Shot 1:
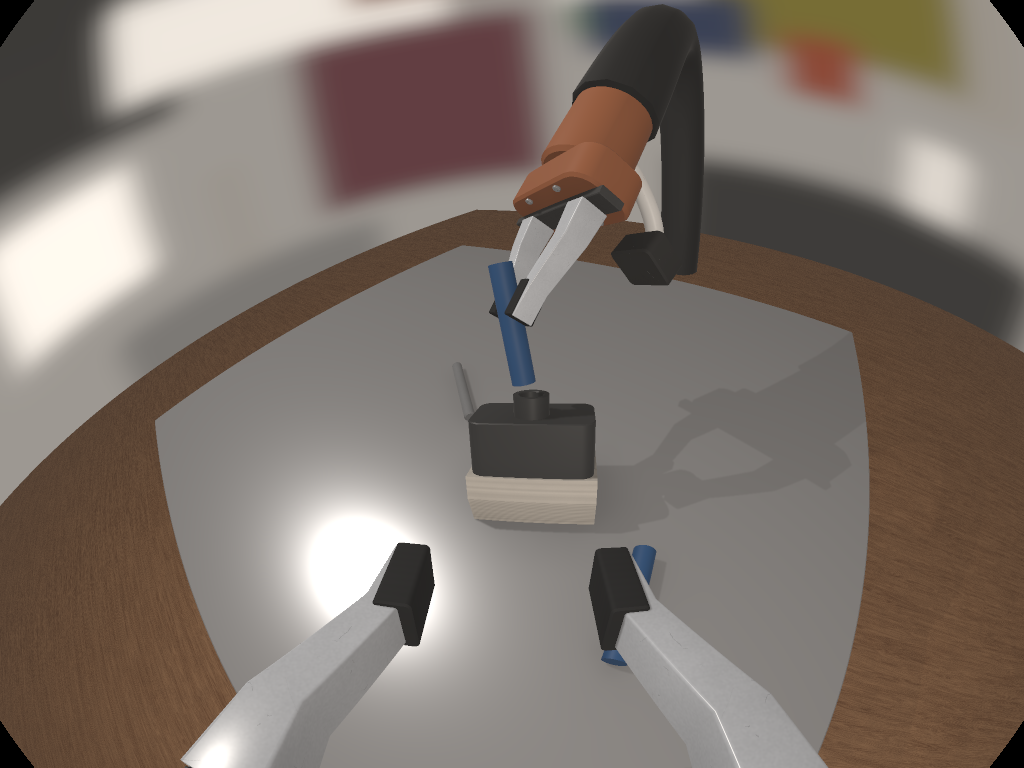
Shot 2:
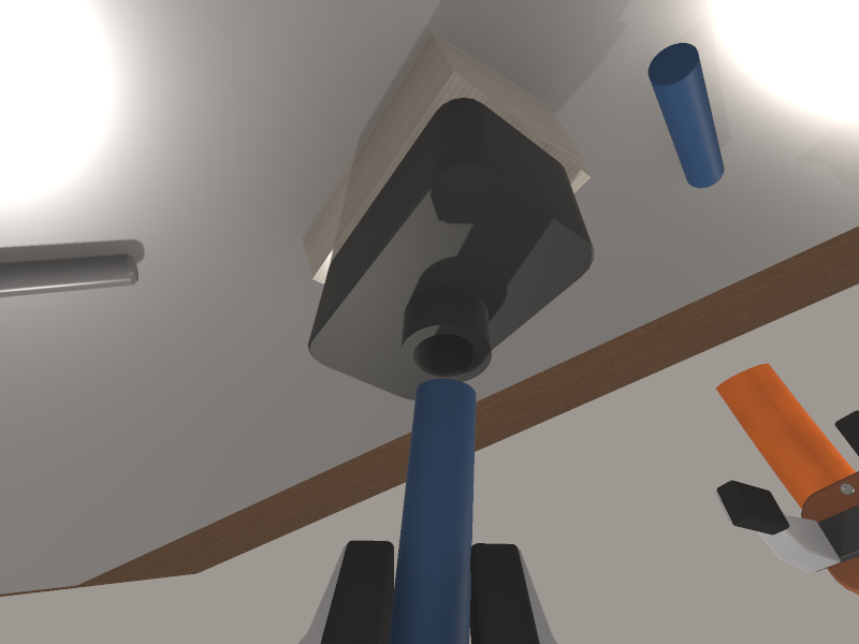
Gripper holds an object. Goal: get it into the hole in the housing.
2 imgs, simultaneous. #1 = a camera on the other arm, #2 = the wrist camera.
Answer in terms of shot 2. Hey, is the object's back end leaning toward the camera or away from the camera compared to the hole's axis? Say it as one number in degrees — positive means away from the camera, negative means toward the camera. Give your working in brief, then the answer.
Tip at (446, 393)
30 mm back along its center line: (436, 525)
If it were straight, that would be at (446, 519)
The difference has a component of 8.5 px away from the camera
At about 2.0 px/mm, that's 8.5 / 2.0 = 4.2 mm
Its back end leans asin(4.2 / 30) = 8° that way, so its tip points toward the camera
Final answer: 8
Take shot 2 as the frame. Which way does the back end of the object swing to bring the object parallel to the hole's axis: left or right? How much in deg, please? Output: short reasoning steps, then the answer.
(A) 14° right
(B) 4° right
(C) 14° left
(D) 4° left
Tip at (446, 393)
30 mm back along its center line: (436, 525)
If it were straight, that would be at (446, 519)
The difference has a component of 9.4 px left
At about 5.02 px/mm, that's 9.4 / 5.02 = 1.9 mm
Its back end leans asin(1.9 / 30) = 4° that way, so its tip points right
Final answer: B
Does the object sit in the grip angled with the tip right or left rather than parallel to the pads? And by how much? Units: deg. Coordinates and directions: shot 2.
Right, 3°
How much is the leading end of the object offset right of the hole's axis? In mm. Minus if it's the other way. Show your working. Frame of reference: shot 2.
Tip at (446, 393), hole at (446, 356)
Gap along the axis ≈ 7.7 mm
Pushed straight in, it lands at (446, 368)
Its miss has a component of 0.1 px right
Scale that way ≈ 4.04 px/mm
Offset = 0.1 / 4.04 = 0.0 mm
Final answer: 0.0
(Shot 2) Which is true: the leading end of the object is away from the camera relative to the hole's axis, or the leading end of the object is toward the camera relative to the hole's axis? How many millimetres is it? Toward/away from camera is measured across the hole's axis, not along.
Away, 4.8 mm
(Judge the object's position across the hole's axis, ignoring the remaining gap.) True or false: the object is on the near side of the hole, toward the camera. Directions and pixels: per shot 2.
False
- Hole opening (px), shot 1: (531, 394)
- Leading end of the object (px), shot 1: (523, 382)
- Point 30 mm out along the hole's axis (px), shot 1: (529, 345)
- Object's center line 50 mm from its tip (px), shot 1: (507, 300)
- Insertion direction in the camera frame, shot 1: [0.04, 0.97, 0.23]
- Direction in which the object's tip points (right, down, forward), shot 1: [0.19, 0.95, 0.23]
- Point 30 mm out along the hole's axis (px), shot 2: (446, 471)
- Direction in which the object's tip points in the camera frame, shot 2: [0.08, -0.81, 0.59]
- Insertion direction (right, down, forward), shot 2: [0.02, -0.72, 0.70]
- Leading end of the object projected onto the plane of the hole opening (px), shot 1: (524, 395)
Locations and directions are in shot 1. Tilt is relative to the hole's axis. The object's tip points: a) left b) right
b
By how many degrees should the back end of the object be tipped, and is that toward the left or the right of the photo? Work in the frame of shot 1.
9°, toward the right.
